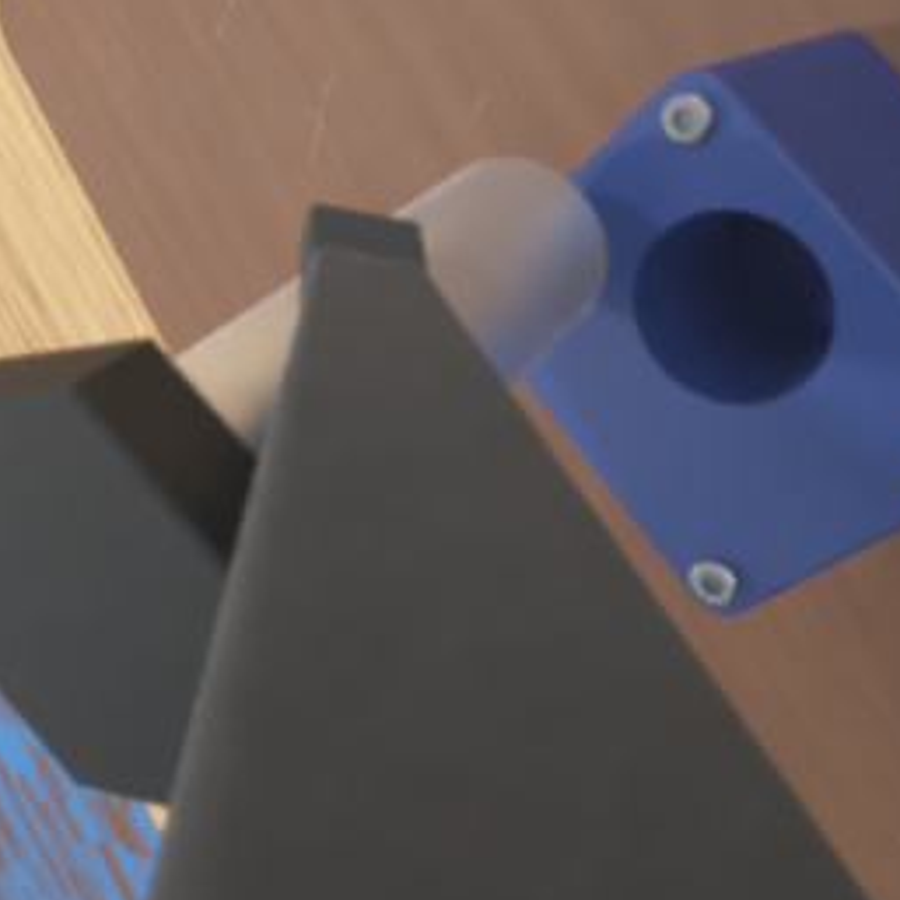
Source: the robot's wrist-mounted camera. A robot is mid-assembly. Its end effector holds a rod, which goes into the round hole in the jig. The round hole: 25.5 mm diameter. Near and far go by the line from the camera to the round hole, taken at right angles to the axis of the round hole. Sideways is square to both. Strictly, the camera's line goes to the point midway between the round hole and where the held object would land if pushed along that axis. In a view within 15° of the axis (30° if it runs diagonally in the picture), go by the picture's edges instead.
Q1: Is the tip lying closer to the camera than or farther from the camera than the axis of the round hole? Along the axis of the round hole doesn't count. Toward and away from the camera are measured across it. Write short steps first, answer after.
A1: Tip at (515, 248), round hole at (728, 309)
Gap along the axis ≈ 11.7 mm
Pushed straight in, it lands at (558, 230)
Its miss has a component of 108.3 px farther from the camera
Scale that way ≈ 7.01 px/mm
Offset = 108.3 / 7.01 = 15.4 mm
Final answer: farther

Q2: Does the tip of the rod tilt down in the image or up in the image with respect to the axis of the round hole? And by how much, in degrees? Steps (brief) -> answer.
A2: Tip at (515, 248)
50 mm back along its center line: (295, 430)
If it were straight, that would be at (257, 359)
The difference has a component of 79.8 px down in the image
At about 10.22 px/mm, that's 79.8 / 10.22 = 7.8 mm
Its back end leans asin(7.8 / 50) = 9° that way, so its tip points up in the image
Final answer: up, 9 degrees
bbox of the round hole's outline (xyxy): [633, 209, 835, 405]
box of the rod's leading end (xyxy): [431, 157, 606, 335]
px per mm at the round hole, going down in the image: 8.0
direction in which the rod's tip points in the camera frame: [0.56, -0.40, 0.72]
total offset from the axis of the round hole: 24.9 mm
